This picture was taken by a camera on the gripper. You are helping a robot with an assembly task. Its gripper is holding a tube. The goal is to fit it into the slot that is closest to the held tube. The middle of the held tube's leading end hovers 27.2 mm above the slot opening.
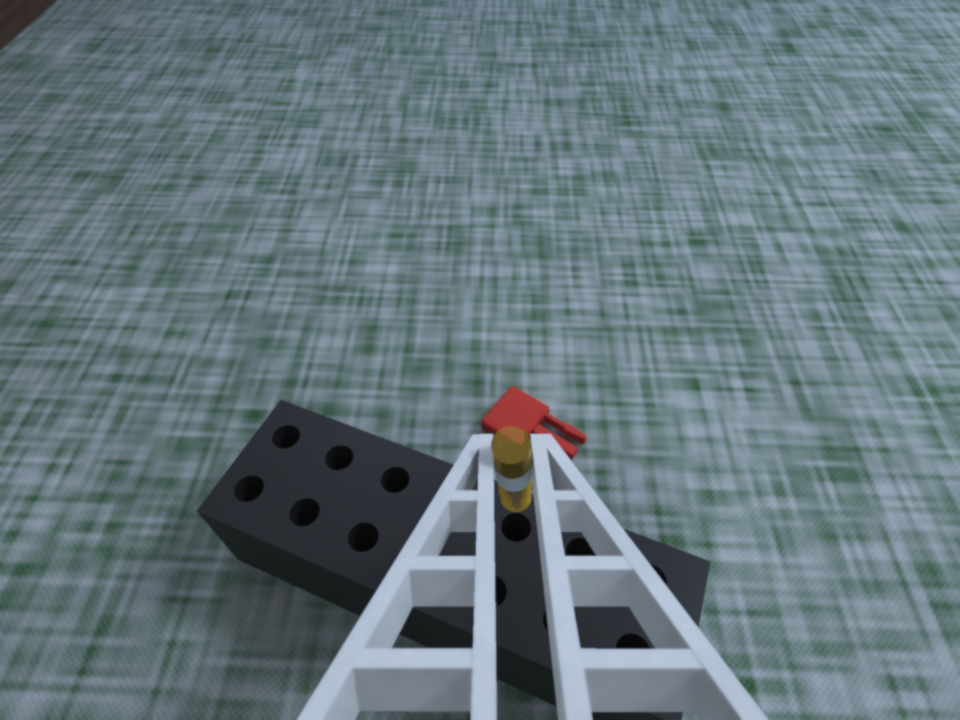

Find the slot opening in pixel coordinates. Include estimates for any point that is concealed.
(516, 527)
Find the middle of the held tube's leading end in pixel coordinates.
(515, 497)
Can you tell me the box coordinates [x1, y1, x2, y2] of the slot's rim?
[500, 512, 531, 541]
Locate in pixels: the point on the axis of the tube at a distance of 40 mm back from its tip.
(511, 450)
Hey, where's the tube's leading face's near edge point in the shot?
(514, 511)
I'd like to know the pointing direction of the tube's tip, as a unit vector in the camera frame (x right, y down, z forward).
[0.08, 0.47, 0.88]
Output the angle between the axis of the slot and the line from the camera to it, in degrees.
23°
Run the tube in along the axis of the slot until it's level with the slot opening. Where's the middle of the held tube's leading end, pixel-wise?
(512, 534)
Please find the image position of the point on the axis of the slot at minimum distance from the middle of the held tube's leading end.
(520, 489)
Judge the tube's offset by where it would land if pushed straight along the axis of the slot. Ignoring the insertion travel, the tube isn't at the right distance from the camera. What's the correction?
Move it farther from the camera.
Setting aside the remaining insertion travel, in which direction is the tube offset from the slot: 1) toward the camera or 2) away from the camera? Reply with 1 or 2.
1
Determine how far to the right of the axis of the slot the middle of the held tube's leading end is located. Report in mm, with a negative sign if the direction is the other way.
-1.1
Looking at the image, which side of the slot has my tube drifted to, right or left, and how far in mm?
Left, 1.1 mm
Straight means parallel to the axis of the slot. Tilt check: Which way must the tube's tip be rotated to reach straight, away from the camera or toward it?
The tip must be rotated 11° toward the camera.
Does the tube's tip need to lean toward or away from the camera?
It needs to lean toward the camera.
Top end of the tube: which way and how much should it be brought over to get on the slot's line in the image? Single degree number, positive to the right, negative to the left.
3°
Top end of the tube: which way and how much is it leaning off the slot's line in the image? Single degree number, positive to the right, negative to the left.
-3°
